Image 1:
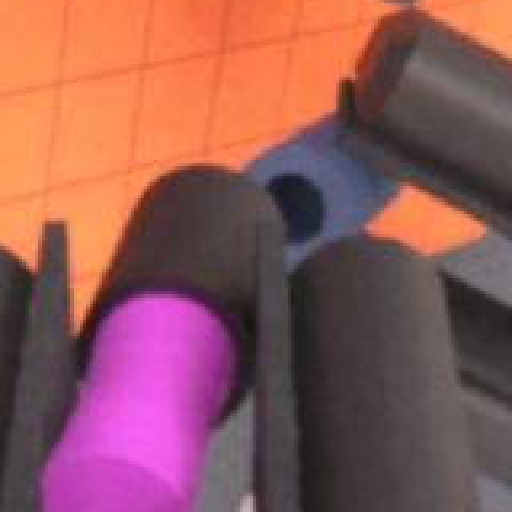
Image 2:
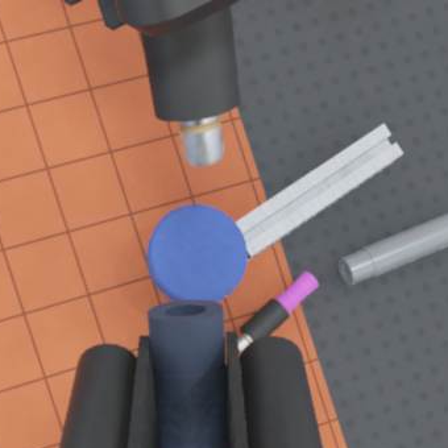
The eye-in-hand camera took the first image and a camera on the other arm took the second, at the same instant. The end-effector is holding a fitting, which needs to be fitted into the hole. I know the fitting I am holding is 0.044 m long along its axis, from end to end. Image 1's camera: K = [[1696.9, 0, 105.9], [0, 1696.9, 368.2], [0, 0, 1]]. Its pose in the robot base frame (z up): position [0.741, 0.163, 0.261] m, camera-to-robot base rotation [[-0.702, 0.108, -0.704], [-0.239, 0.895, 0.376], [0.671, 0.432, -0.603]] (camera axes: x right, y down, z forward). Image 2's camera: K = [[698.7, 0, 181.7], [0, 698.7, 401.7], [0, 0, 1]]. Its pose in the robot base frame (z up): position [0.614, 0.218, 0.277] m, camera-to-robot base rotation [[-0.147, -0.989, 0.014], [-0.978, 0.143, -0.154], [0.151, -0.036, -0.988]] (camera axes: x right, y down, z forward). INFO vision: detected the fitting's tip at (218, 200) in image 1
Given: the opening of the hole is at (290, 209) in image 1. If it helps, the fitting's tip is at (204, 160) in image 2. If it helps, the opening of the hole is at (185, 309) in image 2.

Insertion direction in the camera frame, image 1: [0.36, -0.28, 0.89]
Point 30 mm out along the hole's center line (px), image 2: (168, 77)

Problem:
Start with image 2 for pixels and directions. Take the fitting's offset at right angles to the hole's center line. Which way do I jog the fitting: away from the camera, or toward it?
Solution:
toward

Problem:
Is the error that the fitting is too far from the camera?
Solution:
Yes
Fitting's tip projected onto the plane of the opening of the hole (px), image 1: (290, 156)
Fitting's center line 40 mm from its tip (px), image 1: (120, 487)

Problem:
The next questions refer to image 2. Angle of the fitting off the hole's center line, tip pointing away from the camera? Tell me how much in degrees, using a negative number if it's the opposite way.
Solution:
14

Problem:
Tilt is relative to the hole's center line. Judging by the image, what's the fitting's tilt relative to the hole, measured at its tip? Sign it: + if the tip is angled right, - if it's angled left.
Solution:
5°

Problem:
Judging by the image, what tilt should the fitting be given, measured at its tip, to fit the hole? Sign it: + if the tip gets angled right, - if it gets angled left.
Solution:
-5°
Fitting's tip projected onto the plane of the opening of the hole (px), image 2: (212, 303)
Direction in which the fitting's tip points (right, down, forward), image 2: [0.16, 0.78, 0.60]
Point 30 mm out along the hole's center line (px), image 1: (173, 294)
